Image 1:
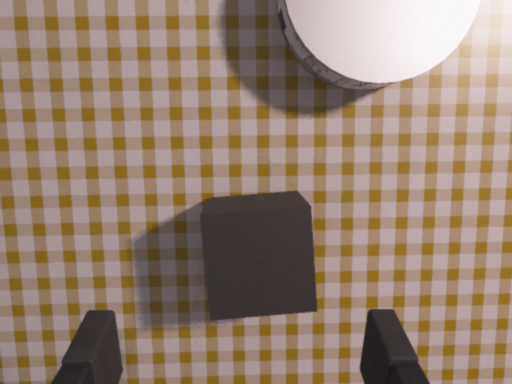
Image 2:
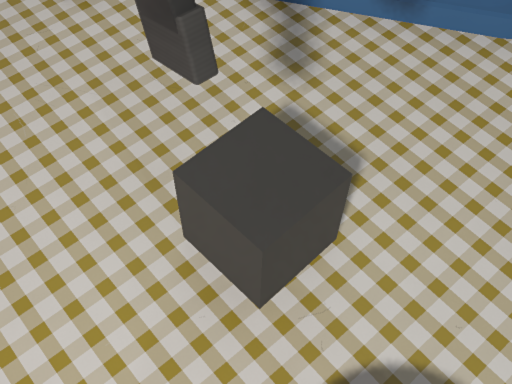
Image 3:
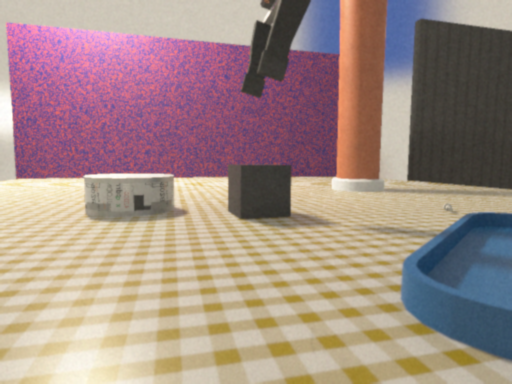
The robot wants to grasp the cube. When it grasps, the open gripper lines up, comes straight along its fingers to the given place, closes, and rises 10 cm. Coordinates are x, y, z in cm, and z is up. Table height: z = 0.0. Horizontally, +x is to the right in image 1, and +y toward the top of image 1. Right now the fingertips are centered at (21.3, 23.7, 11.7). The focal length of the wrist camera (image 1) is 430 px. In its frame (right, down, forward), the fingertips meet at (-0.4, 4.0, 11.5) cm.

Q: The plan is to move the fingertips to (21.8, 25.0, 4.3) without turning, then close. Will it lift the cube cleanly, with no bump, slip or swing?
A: Yes.

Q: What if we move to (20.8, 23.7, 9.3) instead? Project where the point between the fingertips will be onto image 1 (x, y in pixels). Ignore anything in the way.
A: (225, 304)

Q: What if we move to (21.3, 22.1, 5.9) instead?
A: (242, 308)
